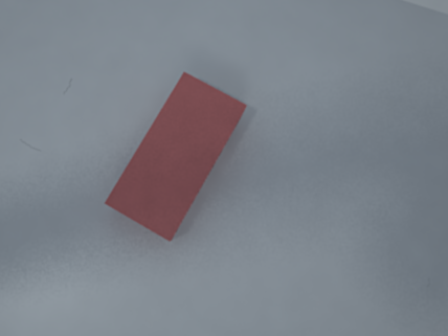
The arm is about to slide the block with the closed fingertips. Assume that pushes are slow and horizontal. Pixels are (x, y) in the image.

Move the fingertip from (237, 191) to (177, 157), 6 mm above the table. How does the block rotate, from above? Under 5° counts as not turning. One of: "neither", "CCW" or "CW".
neither
